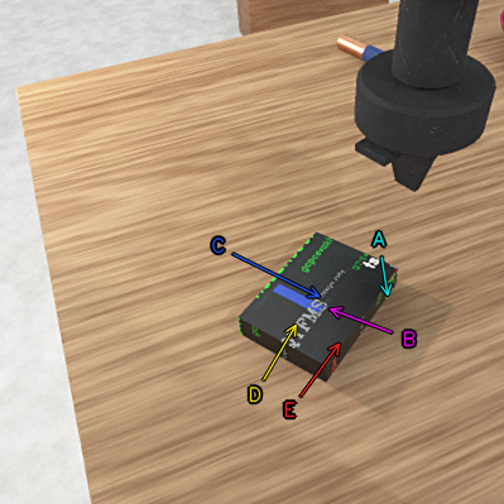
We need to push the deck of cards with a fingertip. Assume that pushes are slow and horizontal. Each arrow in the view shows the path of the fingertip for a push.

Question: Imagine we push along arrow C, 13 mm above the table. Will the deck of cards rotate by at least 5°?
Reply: No.

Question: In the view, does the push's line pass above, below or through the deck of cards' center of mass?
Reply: Through it

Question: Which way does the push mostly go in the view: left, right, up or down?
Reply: right

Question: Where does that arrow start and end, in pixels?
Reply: From [233, 254] to [318, 296]
